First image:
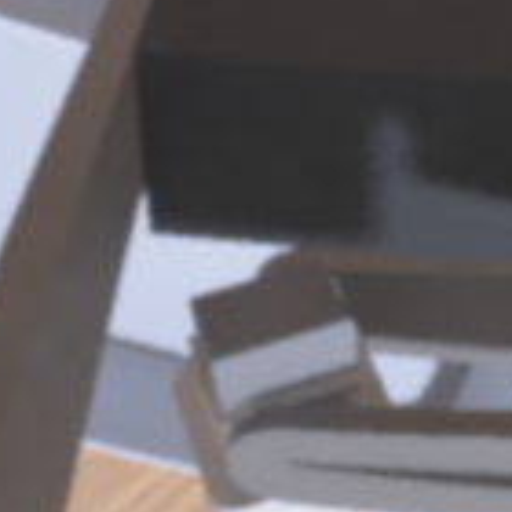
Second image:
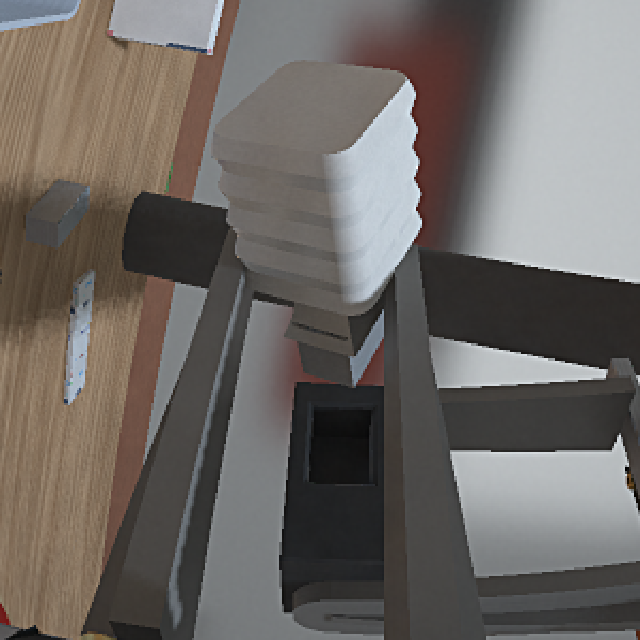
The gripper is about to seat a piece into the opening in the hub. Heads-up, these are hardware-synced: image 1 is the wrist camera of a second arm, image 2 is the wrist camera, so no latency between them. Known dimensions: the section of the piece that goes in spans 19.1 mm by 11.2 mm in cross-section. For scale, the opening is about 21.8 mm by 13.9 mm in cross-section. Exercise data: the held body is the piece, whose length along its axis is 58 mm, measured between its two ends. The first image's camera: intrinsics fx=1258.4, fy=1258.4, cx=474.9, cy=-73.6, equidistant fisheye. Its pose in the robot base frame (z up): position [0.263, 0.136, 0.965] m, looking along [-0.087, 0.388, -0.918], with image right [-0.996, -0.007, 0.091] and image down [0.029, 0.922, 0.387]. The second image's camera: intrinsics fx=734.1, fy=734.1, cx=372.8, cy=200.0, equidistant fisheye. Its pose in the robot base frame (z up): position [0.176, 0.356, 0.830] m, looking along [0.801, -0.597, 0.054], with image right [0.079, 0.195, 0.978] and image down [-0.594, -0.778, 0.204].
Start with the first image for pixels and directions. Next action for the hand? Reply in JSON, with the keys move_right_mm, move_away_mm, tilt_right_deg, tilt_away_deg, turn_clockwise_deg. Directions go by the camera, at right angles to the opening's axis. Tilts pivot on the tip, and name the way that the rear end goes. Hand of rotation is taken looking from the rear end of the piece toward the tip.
{"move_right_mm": 6.7, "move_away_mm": -0.3, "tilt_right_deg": -4, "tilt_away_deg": -8, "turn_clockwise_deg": -24}
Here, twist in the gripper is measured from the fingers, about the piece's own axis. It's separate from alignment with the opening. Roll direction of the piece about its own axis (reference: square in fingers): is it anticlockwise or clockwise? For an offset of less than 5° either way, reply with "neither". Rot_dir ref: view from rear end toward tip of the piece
Clockwise
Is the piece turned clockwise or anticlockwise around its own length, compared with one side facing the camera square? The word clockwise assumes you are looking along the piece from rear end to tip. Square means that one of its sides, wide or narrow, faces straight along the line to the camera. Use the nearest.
Clockwise
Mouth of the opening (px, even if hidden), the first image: (324, 180)
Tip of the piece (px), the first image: (269, 308)
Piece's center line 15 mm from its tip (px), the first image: (279, 368)
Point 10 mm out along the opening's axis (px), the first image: (323, 241)
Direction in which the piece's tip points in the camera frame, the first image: [0.03, -0.78, -0.62]
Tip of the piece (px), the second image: (349, 349)
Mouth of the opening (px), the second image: (341, 441)
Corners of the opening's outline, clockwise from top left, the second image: (312, 403), (372, 406), (373, 482), (307, 479)
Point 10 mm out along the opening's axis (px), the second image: (343, 413)
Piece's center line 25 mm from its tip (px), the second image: (335, 258)
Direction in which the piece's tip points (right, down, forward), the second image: [0.08, 0.81, 0.59]
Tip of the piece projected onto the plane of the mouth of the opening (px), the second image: (344, 419)
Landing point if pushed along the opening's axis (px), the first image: (266, 178)
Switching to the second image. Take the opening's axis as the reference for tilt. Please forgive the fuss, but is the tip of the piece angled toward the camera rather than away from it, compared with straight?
No
